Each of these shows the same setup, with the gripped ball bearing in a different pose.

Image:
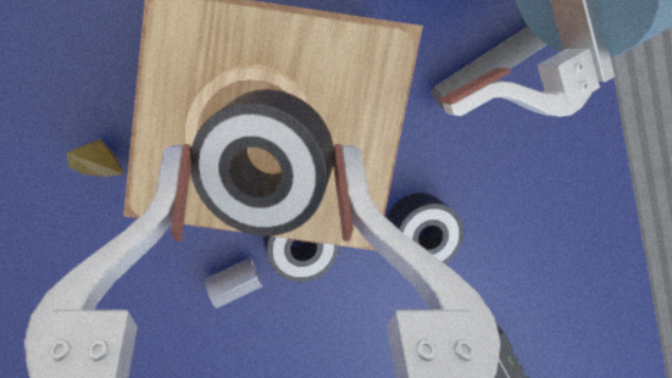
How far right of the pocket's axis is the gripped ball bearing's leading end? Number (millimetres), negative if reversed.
7
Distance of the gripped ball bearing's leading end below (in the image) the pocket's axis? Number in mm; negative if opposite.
0
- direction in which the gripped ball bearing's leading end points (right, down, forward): [0.27, -0.28, 0.92]
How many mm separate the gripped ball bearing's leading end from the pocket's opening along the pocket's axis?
Can't tell exactly from nearly end-on: about 19 to 37 mm. A look from the side would help.

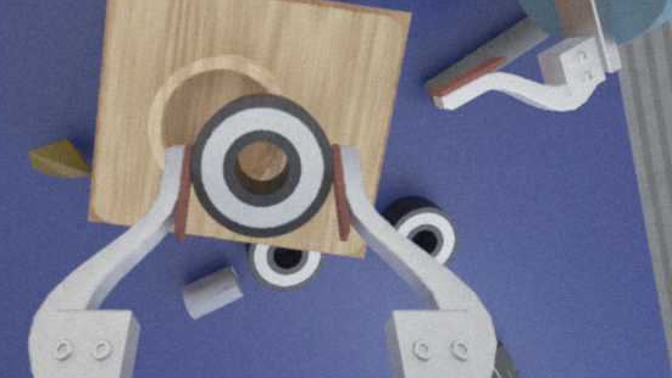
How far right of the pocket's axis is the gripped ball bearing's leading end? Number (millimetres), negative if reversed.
14
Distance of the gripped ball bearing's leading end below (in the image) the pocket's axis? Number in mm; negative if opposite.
7
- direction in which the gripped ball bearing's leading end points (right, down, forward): [0.01, -0.11, 0.99]
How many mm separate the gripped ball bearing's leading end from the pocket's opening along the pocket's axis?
Can't tell exactly from nearly end-on: about 4 to 20 mm. A look from the side would help.

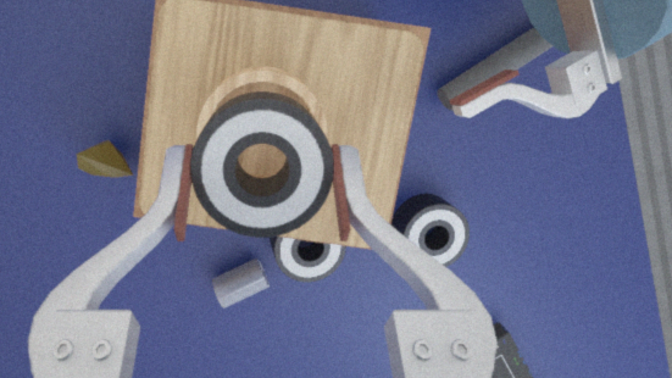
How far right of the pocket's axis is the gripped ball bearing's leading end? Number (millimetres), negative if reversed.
0
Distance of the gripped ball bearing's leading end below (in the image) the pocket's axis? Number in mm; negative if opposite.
0
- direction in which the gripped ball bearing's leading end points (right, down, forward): [-0.01, -0.17, 0.99]
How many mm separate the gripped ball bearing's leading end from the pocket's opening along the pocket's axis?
Can't tell exactly from nearly end-on: about 20 to 38 mm. A look from the side would help.

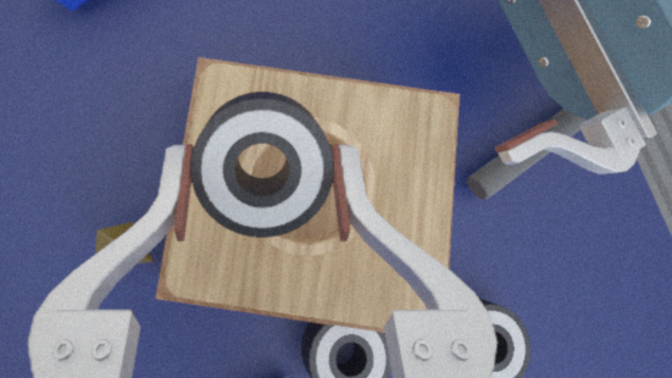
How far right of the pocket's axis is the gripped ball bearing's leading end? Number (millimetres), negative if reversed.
-17
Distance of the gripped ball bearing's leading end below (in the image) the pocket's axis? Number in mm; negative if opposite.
-9
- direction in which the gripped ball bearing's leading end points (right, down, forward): [0.00, -0.17, 0.99]
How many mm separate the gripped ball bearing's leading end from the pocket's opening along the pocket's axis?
Can't tell exactly from nearly end-on: about 14 to 32 mm. A look from the side would help.

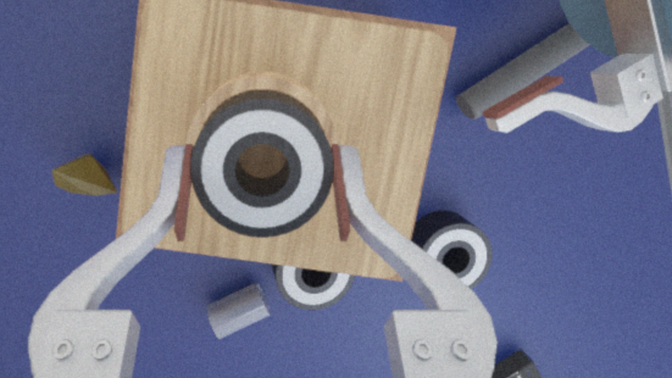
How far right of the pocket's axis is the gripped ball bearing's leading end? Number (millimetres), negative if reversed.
0
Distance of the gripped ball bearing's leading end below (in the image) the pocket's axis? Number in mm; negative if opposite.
0
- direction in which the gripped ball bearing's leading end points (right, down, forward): [0.00, -0.17, 0.99]
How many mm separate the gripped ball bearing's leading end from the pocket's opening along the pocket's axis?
Can't tell exactly from nearly end-on: about 0 to 11 mm. A look from the side would help.

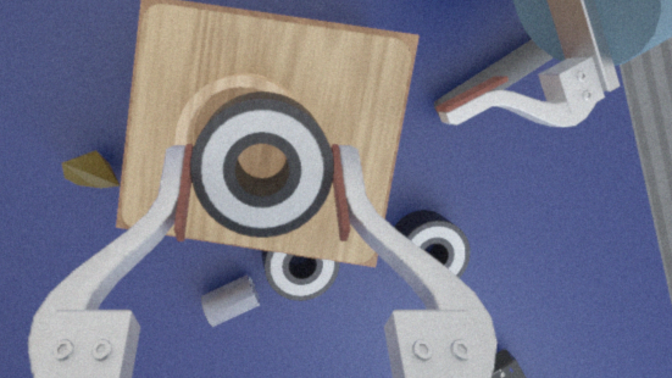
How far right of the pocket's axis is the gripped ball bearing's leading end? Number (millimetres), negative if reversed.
8
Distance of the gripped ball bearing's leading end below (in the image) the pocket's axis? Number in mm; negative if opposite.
0
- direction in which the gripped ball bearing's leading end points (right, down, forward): [0.00, -0.17, 0.99]
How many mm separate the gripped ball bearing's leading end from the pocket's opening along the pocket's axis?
Can't tell exactly from nearly end-on: about 15 to 33 mm. A look from the side would help.

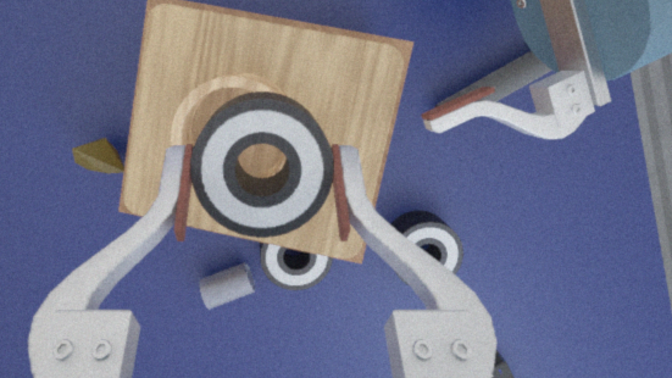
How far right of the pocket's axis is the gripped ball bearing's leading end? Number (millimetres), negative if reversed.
14
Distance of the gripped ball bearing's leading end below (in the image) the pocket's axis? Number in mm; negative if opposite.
-2
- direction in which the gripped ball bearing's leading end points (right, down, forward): [0.00, -0.17, 0.99]
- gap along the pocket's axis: 30 mm

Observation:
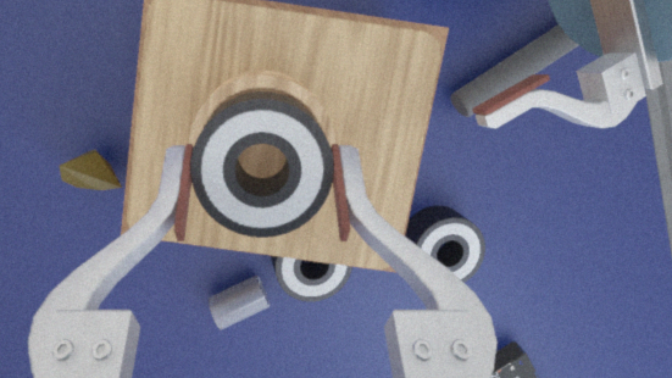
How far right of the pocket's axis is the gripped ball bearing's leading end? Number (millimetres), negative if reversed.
0
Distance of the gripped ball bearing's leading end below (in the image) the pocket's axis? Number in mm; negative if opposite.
0
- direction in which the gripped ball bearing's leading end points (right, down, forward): [0.00, -0.17, 0.99]
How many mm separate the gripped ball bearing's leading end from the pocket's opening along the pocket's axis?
Can't tell exactly from nearly end-on: about 2 to 18 mm. A look from the side would help.
